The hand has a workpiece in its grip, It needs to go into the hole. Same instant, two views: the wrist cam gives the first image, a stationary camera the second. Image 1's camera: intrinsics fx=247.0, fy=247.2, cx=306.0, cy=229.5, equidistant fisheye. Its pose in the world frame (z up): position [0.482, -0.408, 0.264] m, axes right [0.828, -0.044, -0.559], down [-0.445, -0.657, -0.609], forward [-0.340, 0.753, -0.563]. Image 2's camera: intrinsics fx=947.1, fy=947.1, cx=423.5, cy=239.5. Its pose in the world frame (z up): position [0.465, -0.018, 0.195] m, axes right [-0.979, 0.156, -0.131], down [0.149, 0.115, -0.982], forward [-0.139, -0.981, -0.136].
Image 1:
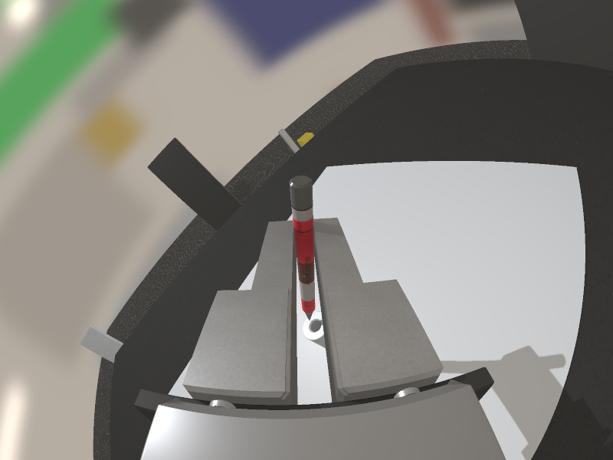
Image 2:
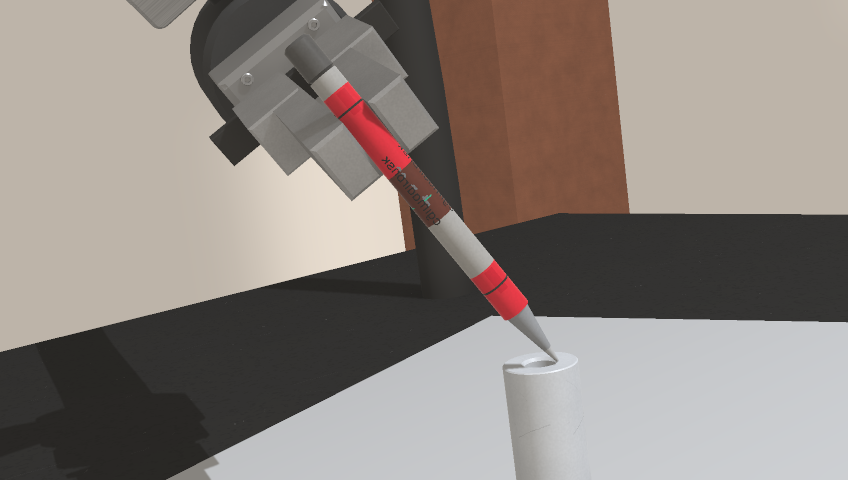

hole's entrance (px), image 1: (315, 325)
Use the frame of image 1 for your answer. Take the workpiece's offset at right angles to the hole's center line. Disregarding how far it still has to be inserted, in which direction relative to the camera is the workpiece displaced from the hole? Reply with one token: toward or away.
away
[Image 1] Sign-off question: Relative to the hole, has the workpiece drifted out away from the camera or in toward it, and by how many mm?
Out away from the camera, 7.3 mm
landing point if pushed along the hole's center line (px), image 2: (557, 364)
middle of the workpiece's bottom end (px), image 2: (557, 360)
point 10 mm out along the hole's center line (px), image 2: (536, 333)
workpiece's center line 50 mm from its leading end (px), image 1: (307, 287)
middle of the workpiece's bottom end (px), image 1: (309, 320)
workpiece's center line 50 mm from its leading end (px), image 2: (461, 244)
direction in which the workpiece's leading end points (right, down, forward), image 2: [0.63, 0.76, 0.15]
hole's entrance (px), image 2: (539, 362)
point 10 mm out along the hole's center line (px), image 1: (308, 321)
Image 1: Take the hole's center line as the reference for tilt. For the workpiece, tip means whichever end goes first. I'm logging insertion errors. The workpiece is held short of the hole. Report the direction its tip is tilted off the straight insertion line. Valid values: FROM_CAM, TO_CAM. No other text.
FROM_CAM
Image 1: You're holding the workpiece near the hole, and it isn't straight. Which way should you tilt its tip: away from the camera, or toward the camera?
toward
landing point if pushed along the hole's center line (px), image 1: (310, 320)
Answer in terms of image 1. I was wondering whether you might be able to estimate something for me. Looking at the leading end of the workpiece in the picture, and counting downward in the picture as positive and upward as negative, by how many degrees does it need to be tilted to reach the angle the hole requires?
-20°
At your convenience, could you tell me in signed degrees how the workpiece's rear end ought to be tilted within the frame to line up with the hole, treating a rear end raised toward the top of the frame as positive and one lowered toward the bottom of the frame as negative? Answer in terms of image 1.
-20°
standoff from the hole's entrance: 0.0014 m
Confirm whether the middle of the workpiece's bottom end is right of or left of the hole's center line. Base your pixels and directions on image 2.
right
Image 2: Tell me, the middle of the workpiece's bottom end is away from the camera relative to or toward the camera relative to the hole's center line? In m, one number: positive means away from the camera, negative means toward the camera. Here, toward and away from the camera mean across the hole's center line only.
-0.0048
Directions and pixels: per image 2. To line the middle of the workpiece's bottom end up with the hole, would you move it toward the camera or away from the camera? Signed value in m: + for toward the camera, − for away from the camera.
-0.0048
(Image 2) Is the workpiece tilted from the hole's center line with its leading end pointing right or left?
right
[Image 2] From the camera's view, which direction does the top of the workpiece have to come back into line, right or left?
Right
